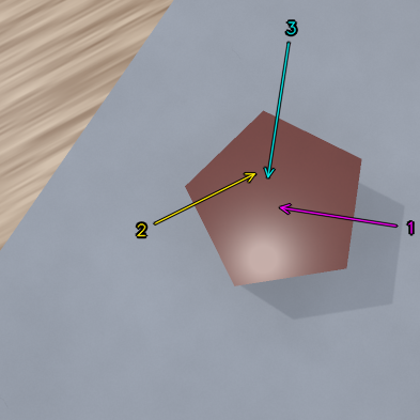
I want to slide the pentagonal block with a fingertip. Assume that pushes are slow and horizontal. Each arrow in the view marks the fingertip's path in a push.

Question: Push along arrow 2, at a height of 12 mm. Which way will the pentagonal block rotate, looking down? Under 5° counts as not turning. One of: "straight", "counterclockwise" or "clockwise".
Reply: clockwise
